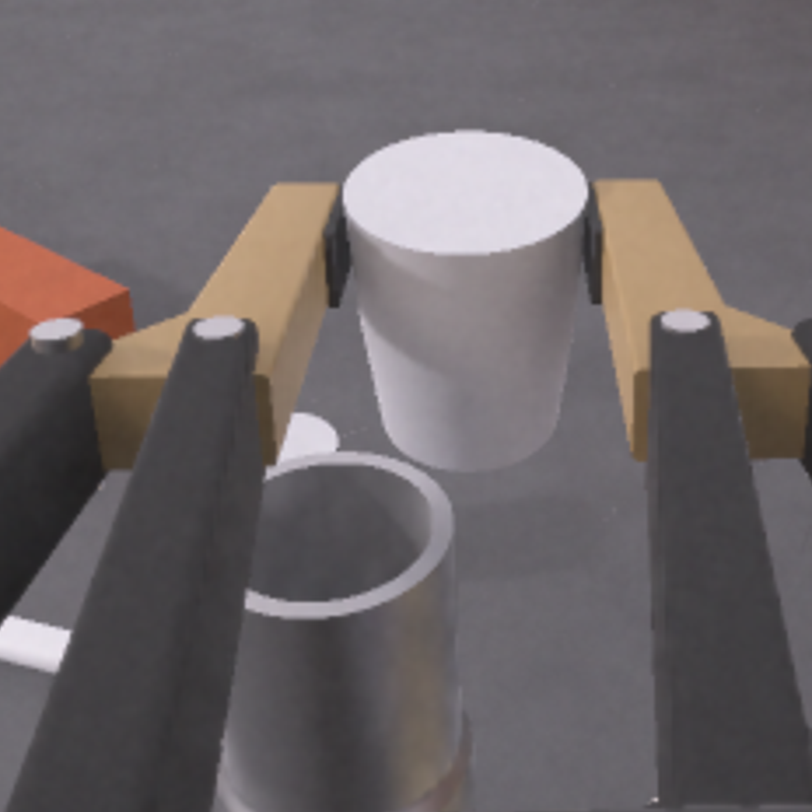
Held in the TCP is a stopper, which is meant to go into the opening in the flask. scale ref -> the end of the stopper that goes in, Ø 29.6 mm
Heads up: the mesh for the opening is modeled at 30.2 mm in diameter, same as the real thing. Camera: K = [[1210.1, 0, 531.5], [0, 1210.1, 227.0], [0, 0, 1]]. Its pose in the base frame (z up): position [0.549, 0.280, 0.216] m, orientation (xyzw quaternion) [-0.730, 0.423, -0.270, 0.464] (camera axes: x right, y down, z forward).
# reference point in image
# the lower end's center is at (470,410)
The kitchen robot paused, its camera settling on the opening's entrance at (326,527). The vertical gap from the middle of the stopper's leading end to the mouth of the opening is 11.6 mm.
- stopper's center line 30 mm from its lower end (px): (466,235)
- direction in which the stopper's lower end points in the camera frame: [-0.01, 0.85, 0.53]

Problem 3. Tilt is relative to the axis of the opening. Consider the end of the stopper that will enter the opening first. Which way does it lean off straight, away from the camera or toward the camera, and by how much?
Away from the camera, 7°

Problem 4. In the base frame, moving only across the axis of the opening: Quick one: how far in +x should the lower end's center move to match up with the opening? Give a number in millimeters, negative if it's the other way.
-20.2

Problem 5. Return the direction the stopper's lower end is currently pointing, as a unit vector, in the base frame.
[0.10, 0.07, -0.99]

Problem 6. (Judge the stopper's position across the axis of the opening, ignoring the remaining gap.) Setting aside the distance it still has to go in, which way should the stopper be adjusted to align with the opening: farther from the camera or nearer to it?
Nearer

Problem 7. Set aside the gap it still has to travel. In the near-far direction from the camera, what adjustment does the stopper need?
Move it nearer the camera.

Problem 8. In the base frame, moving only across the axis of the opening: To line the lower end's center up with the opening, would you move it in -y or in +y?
+y
